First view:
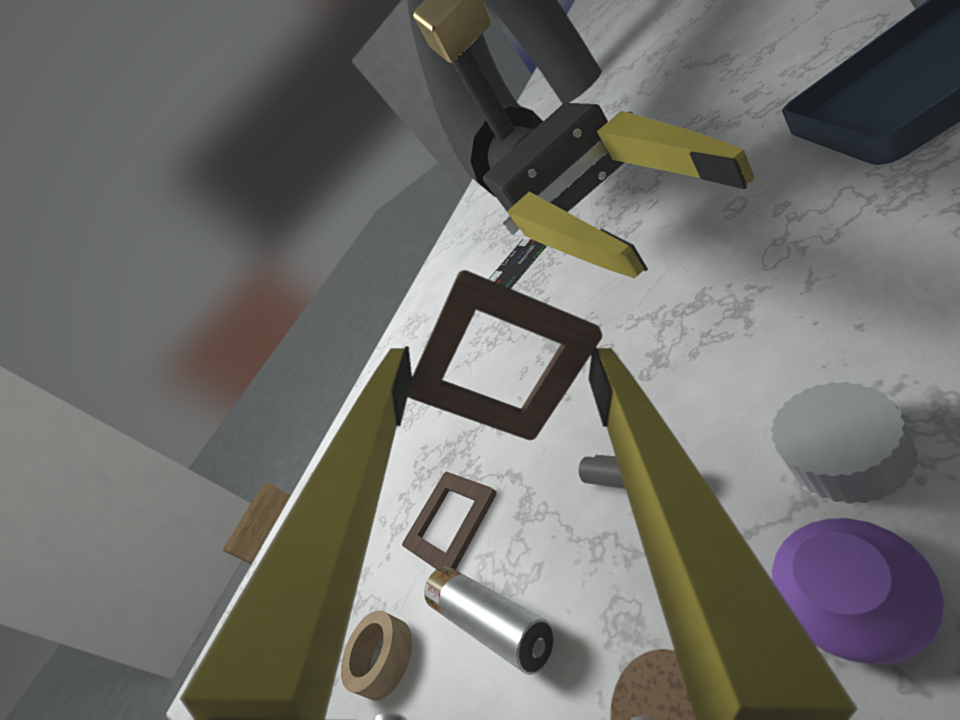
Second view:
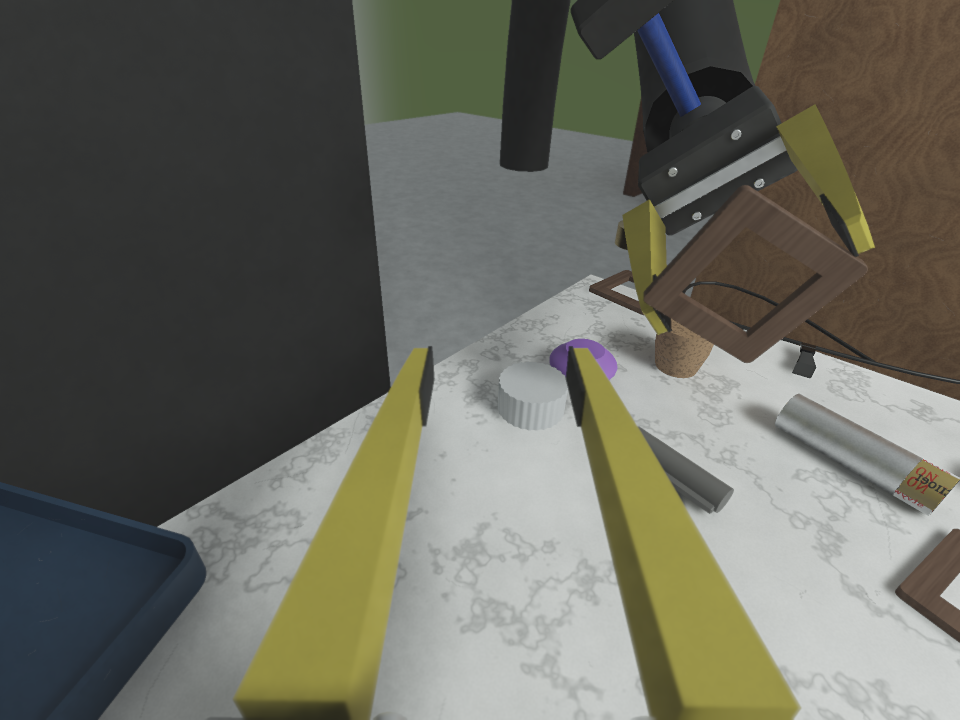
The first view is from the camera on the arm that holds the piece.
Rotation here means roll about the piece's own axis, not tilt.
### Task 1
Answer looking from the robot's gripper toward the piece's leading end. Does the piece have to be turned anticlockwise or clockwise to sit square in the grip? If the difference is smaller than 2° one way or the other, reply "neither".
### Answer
Anticlockwise
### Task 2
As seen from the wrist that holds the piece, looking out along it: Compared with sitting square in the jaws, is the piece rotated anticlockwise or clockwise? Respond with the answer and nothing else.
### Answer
Clockwise
